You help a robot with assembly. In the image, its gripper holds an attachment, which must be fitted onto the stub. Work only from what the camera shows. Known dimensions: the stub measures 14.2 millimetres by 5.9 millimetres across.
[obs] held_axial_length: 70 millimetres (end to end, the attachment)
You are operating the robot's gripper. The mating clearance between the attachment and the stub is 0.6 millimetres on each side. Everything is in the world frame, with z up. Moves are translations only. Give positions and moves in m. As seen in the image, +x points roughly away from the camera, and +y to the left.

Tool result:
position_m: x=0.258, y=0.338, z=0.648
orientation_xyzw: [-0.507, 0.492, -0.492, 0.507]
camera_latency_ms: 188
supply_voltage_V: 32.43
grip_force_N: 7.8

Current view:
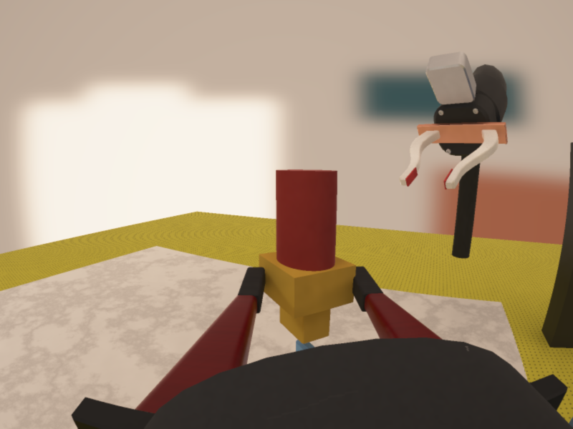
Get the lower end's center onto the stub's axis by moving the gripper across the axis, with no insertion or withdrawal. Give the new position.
x=0.258, y=0.336, z=0.648
